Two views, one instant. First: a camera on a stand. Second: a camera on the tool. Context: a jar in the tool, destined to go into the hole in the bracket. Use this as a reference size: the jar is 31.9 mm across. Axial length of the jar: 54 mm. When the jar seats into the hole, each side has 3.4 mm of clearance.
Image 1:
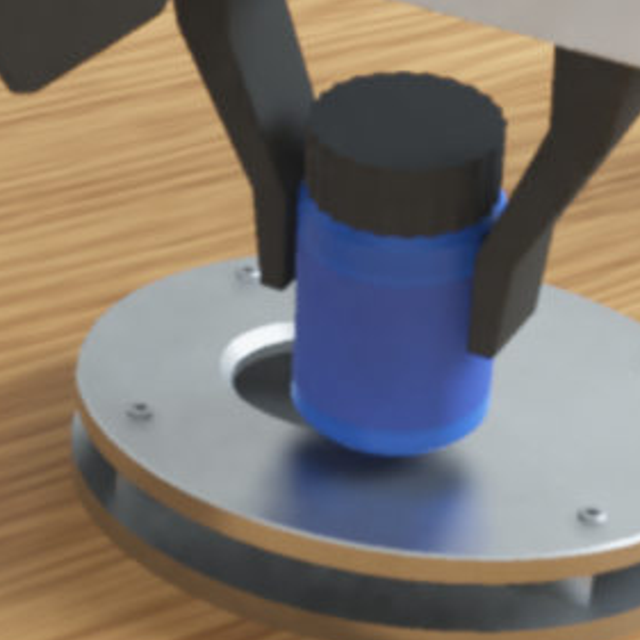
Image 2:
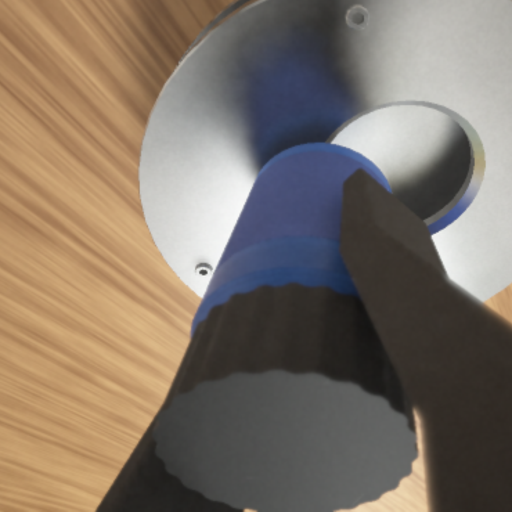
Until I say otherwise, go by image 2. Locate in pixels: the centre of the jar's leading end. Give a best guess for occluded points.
[323, 202]
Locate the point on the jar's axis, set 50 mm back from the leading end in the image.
[291, 422]
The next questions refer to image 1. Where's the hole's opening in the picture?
[346, 376]
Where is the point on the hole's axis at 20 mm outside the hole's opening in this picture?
[359, 269]
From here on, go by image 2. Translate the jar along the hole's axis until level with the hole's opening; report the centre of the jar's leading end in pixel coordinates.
[322, 190]
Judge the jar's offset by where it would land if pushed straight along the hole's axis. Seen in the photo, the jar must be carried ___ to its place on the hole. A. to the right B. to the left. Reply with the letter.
A
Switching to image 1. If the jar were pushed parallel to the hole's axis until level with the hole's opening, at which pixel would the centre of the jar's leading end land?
[386, 428]
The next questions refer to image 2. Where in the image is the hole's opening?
[399, 182]
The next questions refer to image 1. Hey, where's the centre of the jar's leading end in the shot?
[389, 403]
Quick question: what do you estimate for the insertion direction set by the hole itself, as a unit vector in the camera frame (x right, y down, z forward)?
[-0.05, 0.91, 0.41]
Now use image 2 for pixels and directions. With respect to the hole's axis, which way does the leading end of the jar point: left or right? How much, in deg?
right, 6 degrees
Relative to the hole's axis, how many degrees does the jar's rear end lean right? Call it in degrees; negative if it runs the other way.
-6
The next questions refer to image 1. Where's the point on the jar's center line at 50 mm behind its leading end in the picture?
[405, 140]
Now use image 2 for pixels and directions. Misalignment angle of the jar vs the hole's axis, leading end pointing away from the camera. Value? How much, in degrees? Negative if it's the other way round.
8
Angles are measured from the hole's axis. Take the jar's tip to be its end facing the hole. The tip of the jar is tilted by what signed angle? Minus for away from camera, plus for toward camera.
-8°
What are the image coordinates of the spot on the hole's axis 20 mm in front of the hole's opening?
[419, 240]
